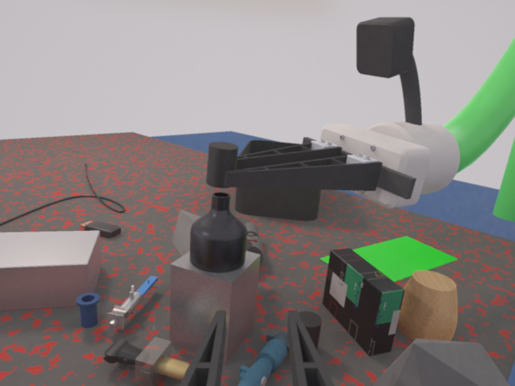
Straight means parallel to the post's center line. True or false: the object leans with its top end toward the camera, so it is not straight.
True
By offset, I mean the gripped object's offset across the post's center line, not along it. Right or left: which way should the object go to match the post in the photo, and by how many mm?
Right, 1.0 mm
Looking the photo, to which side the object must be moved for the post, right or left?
Right
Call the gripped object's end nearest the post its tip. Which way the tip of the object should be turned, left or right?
It should be turned to the right.
